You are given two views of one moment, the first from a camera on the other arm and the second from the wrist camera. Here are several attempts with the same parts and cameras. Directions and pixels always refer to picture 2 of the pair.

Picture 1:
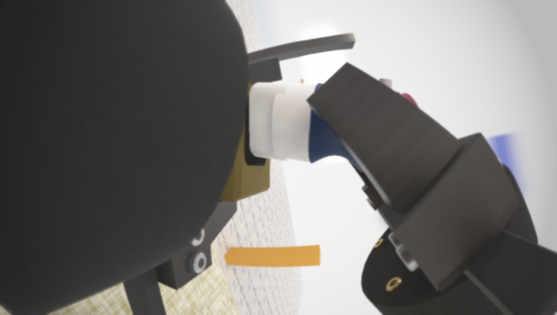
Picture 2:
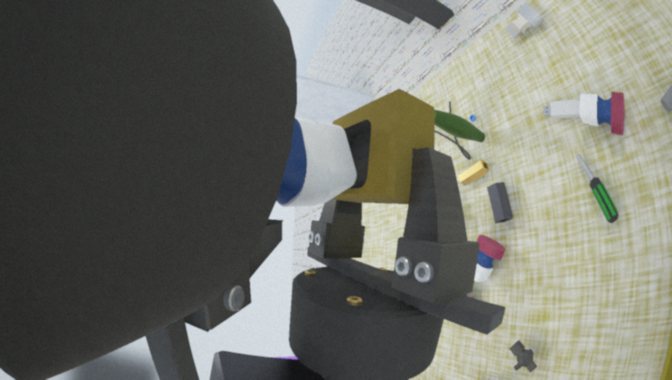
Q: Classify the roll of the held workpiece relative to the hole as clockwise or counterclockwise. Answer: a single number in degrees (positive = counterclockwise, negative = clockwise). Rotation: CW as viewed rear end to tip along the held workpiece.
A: 22
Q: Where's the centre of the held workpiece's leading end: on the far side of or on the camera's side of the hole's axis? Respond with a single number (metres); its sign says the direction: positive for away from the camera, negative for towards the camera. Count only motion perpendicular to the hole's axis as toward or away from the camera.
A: 0.005
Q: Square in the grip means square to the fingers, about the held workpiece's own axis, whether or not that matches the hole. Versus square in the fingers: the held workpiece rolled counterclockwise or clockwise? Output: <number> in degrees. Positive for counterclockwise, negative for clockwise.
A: 22
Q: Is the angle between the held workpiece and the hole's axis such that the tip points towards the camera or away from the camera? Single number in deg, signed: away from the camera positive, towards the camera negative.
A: 10

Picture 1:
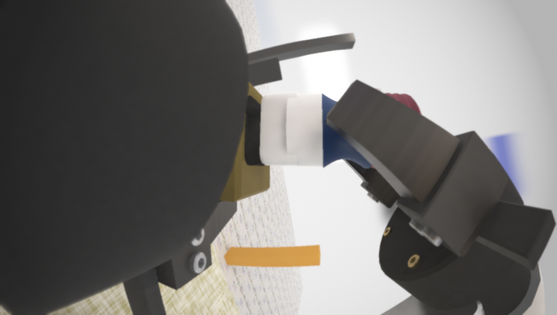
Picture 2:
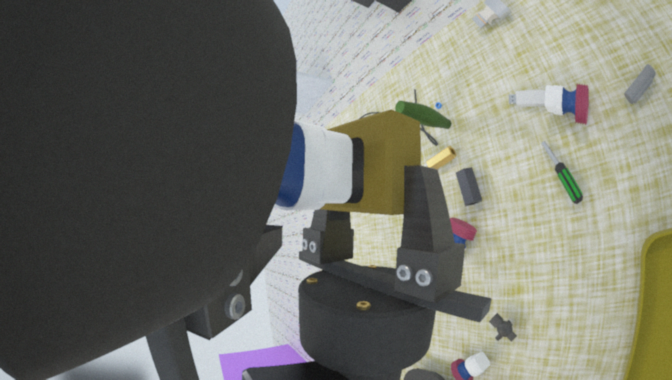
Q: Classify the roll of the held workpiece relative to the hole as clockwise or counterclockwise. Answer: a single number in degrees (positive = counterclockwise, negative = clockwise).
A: 0
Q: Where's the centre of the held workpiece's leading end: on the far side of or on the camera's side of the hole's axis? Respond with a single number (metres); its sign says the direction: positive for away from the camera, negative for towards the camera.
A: 0.000
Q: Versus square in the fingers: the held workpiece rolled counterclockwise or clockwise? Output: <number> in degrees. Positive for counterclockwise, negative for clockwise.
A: 0
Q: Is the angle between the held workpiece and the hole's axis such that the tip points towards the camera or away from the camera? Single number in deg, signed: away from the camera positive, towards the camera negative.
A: 0

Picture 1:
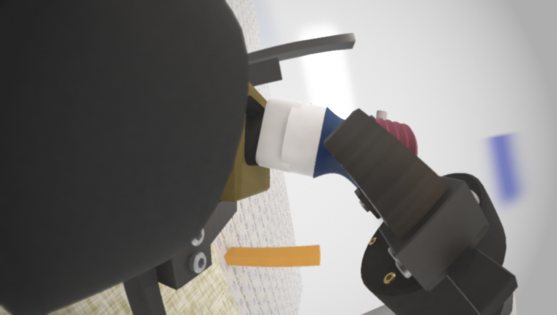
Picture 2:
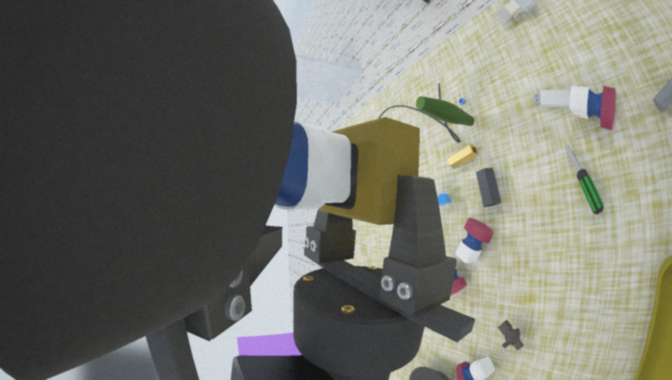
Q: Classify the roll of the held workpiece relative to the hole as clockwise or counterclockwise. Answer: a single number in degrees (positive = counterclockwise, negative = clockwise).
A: 4
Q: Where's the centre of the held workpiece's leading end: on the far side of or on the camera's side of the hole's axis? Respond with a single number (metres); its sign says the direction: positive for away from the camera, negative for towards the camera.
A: 0.000
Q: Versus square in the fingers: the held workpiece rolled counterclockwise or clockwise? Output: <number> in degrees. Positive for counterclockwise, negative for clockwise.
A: 0
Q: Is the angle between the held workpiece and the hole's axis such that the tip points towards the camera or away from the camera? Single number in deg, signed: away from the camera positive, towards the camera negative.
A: 11
